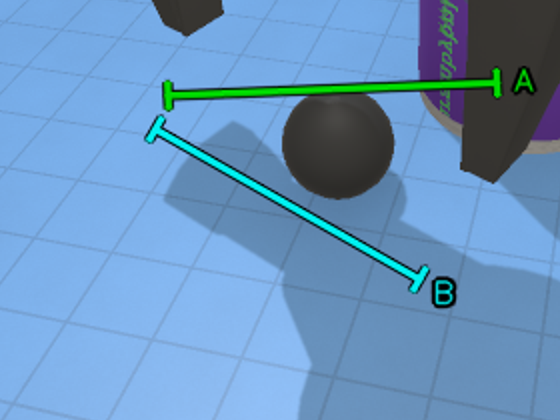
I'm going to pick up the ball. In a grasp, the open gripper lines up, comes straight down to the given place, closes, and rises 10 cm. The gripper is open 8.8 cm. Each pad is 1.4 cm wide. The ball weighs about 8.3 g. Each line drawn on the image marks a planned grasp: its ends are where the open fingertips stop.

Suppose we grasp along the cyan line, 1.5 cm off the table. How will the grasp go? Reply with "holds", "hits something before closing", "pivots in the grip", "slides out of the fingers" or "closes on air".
closes on air
